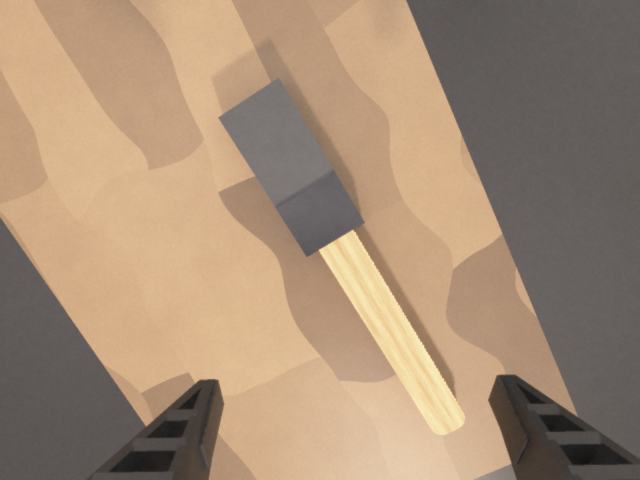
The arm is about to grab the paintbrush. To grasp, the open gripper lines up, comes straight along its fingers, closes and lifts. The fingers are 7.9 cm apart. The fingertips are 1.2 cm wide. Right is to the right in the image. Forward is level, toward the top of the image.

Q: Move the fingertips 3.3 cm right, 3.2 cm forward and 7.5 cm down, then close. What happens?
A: A finger hits the paintbrush on the way in.

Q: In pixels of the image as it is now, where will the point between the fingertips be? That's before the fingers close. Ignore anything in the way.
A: [413, 232]

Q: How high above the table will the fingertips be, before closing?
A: 0.6 cm

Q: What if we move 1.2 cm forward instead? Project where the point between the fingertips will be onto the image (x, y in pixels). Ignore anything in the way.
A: [357, 351]

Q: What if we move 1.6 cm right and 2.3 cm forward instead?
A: [416, 316]
